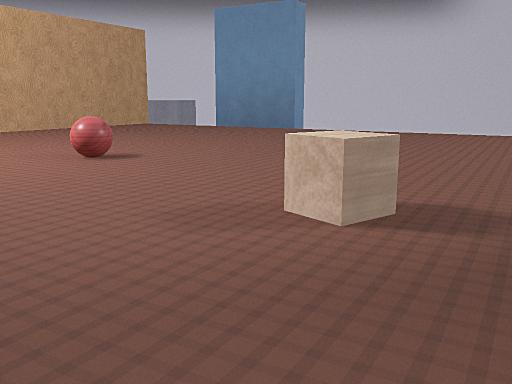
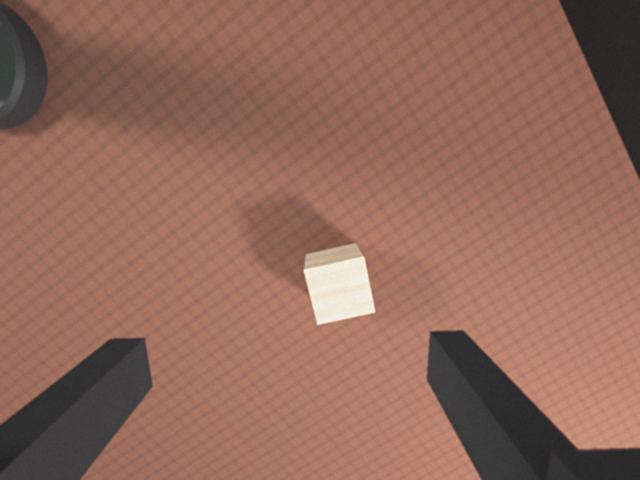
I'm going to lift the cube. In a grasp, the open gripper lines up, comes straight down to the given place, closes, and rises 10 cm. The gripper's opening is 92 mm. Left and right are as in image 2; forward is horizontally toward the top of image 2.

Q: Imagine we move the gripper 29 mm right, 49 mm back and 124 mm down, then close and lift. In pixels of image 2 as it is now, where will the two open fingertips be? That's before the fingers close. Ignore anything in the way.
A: (283, 318) and (399, 315)

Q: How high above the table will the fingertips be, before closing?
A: 24 mm

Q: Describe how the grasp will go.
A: It slips out as the fingers close.
